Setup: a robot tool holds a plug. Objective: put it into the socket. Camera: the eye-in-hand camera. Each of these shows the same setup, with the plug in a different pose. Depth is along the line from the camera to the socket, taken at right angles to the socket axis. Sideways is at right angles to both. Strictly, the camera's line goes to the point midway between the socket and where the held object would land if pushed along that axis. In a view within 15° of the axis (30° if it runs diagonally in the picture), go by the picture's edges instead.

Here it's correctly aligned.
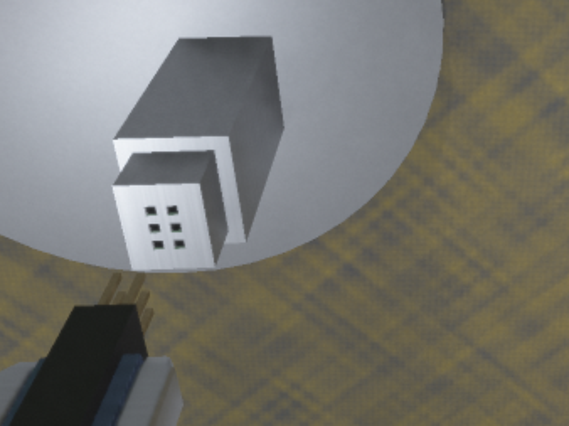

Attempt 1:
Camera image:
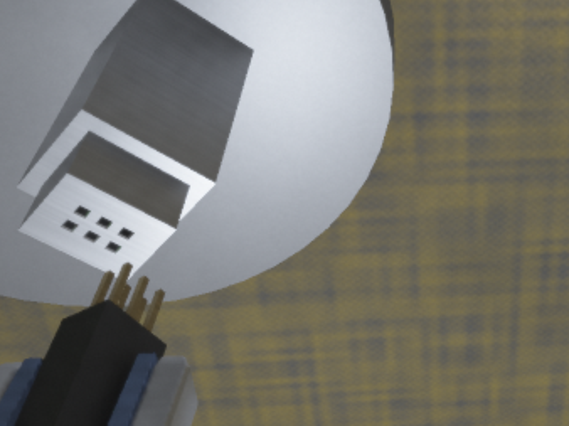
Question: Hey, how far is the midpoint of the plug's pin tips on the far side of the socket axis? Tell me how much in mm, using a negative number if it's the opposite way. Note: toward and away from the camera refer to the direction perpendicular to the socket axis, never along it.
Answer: 3.7
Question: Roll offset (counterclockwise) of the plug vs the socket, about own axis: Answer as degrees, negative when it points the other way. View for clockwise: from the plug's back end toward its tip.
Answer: -18
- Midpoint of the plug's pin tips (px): x=135, y=282

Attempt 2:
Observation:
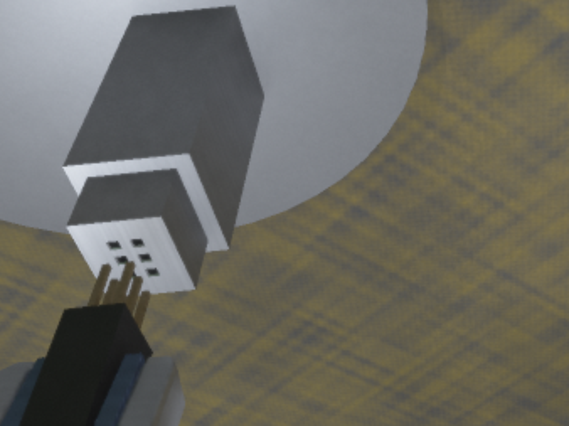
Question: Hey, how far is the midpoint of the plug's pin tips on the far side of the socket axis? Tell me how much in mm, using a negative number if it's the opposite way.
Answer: 0.0
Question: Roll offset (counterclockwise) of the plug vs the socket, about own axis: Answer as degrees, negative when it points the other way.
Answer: 0
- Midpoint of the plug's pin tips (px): x=127, y=279
